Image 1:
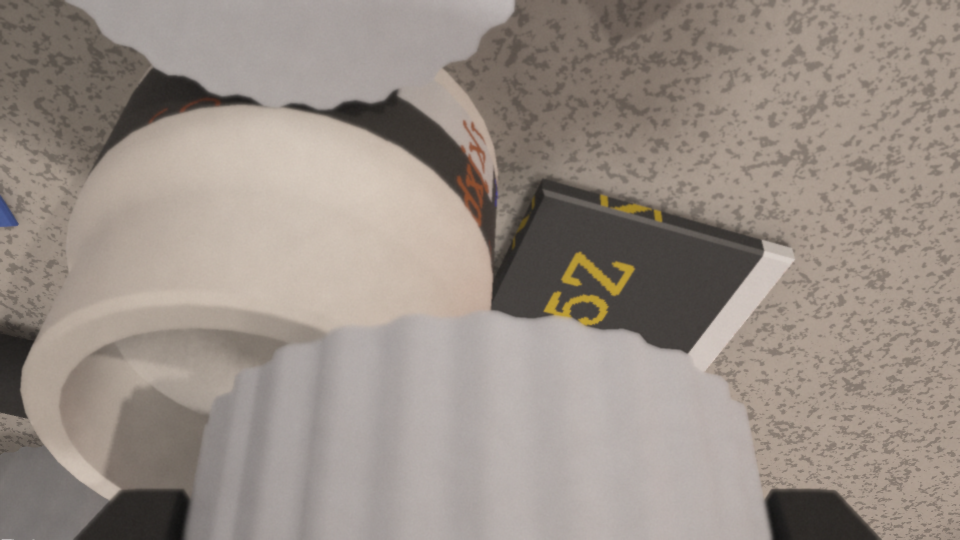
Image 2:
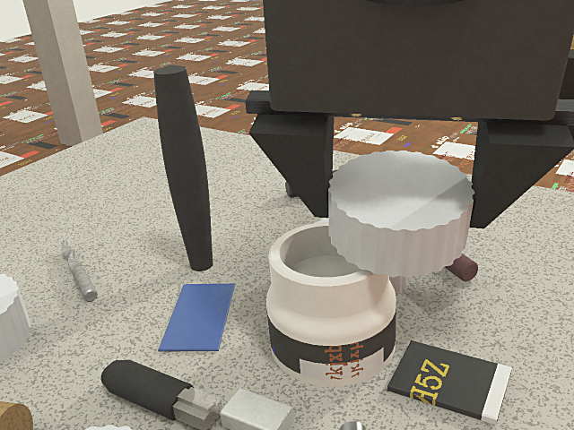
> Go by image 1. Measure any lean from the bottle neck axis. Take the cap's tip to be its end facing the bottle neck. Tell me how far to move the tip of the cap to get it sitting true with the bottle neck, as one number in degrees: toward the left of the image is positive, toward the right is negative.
-4°
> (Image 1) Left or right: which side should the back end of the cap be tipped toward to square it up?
Left
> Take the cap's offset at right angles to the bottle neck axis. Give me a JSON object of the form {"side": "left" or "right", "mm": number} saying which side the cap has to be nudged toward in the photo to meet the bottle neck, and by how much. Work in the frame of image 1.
{"side": "left", "mm": 25.5}
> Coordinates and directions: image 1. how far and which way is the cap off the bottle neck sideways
25.5 mm right
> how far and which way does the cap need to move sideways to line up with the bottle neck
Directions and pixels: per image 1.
25.5 mm left
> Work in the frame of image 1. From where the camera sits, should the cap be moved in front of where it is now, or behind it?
behind
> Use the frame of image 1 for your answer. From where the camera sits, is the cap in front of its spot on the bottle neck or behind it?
in front
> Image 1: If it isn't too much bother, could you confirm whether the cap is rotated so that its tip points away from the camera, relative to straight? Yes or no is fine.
No
